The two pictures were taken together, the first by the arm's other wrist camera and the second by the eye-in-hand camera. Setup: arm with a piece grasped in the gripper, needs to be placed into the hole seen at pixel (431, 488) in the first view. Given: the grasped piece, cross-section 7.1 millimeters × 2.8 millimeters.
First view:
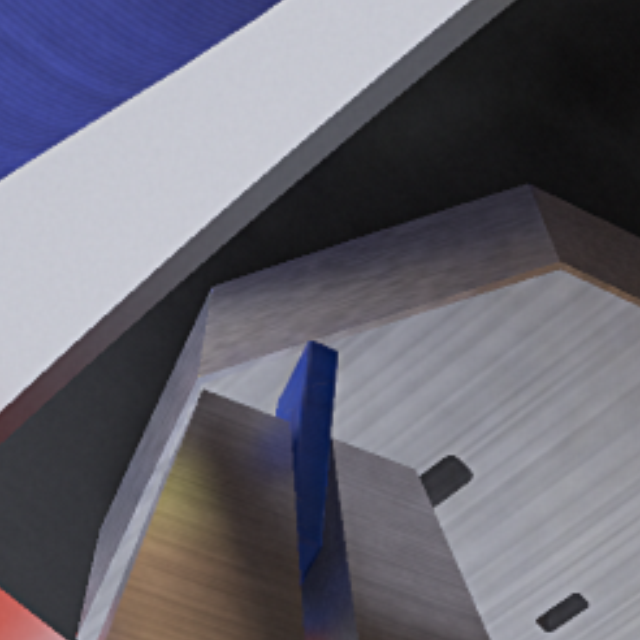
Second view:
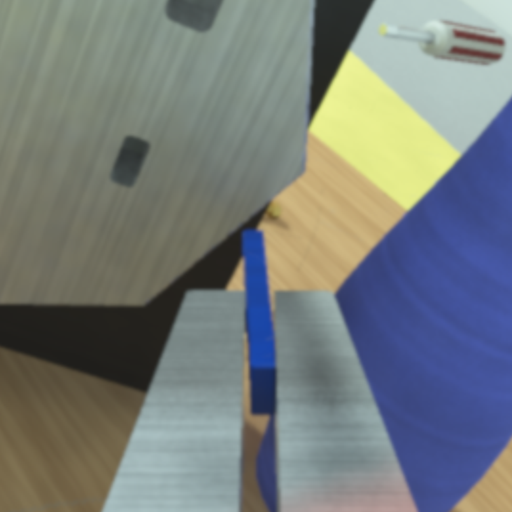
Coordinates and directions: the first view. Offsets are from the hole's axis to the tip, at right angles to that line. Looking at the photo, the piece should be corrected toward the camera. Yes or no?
No
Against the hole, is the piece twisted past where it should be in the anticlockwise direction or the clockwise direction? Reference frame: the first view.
anticlockwise
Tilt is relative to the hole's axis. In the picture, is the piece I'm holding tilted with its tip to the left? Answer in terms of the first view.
No
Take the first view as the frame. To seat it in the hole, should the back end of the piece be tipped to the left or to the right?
right
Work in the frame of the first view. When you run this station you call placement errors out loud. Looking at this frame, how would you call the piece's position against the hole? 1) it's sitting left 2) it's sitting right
1
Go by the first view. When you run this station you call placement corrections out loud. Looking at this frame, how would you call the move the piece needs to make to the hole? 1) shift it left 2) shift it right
2
